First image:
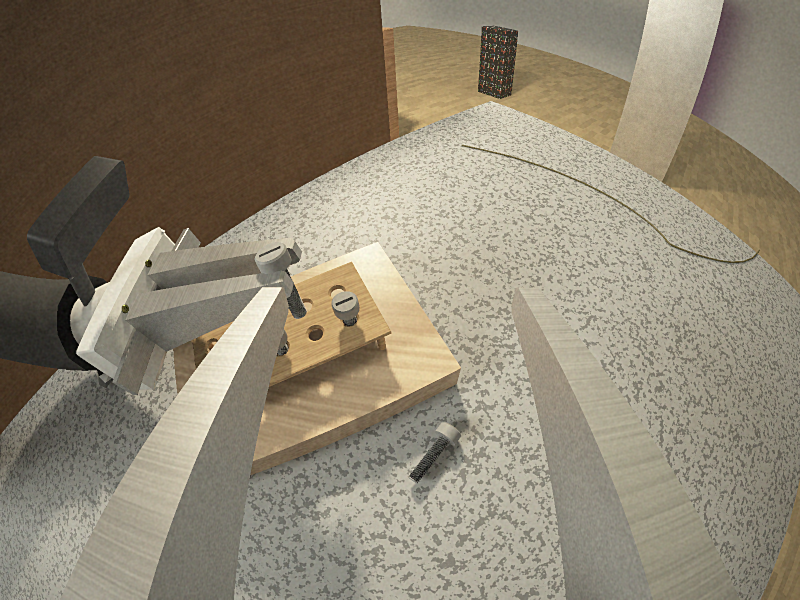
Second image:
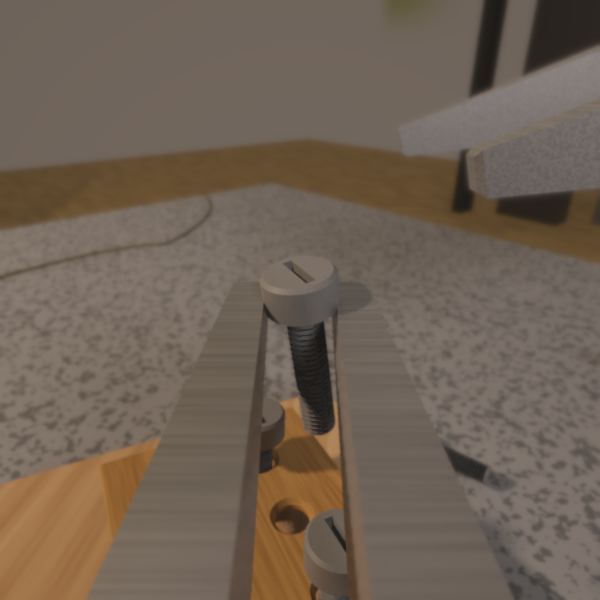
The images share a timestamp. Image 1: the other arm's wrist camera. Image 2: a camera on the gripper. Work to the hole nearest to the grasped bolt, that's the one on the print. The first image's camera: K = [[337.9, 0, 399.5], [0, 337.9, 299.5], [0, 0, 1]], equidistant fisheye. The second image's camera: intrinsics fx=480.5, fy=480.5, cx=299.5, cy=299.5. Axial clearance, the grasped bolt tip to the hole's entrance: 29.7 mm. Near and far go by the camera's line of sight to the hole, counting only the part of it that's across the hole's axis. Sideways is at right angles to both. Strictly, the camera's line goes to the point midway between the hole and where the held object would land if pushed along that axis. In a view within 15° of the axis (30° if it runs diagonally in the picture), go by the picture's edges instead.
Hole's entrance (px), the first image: [315, 333]
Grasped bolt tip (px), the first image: [299, 313]
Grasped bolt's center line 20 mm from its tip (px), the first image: [285, 285]
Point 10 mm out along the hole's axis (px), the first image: [310, 324]
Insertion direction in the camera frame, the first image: [0.05, 0.59, 0.81]
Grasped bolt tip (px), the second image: [319, 423]
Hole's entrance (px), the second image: [292, 515]
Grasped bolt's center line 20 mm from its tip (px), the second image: [309, 355]
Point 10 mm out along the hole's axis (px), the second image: [292, 487]
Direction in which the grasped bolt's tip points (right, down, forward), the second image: [0.12, 0.85, 0.51]
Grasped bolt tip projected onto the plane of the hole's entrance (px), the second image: [315, 514]
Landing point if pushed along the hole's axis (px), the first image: [314, 341]

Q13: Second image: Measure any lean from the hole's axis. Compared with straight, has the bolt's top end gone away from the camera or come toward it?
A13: Toward

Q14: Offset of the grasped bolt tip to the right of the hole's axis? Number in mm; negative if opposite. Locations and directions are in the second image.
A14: 5.9

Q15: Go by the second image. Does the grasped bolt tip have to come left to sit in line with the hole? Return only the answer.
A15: Yes

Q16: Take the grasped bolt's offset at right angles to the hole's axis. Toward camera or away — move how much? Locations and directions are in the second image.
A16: 0.7 mm toward the camera.

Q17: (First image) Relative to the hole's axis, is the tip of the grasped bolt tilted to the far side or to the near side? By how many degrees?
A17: 10 degrees to the near side

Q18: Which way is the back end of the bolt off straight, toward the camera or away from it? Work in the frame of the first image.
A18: Away from the camera, by 10°.
